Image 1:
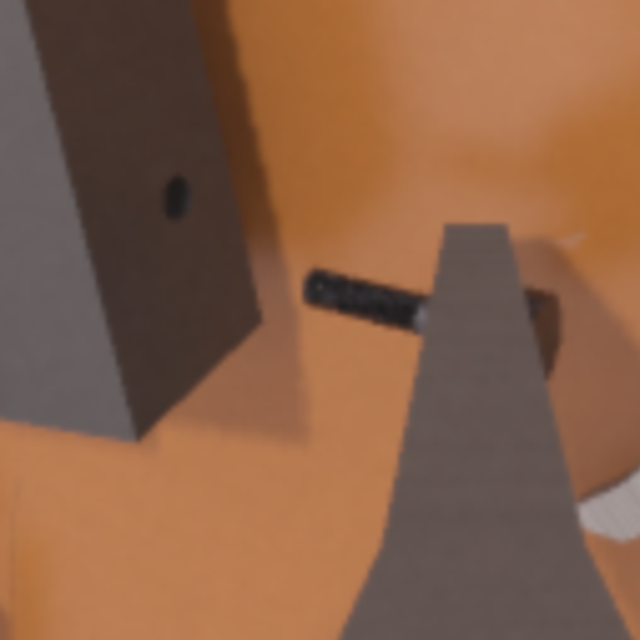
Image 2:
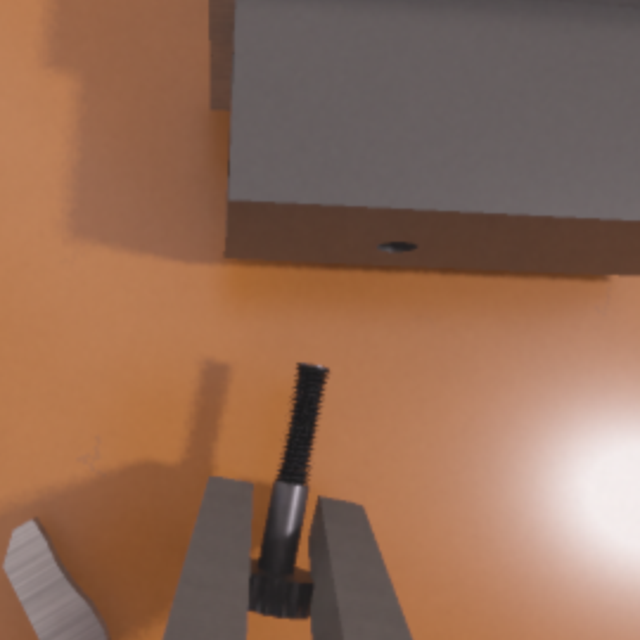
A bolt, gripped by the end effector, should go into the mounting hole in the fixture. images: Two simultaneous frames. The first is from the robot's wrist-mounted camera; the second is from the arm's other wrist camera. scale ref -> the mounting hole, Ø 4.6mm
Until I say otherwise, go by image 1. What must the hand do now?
Swing the bolt's tail end 8 degrees toward the top of the picture and 6 degrees to the near side, pivoting on its tip. Shift the bolt 0.75 cm toward the top of the picture and 0.54 cm to the near side. Then slide it straight in.
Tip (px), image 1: x=310, y=286
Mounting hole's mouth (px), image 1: x=177, y=198
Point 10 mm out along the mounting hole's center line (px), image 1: x=257, y=203
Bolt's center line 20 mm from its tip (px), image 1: x=496, y=333
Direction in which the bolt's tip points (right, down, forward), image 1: [-0.88, -0.11, 0.47]
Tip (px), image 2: x=313, y=365
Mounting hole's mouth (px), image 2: x=397, y=247
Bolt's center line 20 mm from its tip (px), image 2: x=278, y=556
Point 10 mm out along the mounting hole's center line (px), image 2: x=398, y=335
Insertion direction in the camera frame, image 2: [0.02, -0.98, 0.20]
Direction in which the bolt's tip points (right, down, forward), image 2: [0.19, -0.96, 0.19]
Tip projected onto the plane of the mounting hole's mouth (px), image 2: x=315, y=245
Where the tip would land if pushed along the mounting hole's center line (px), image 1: x=201, y=275
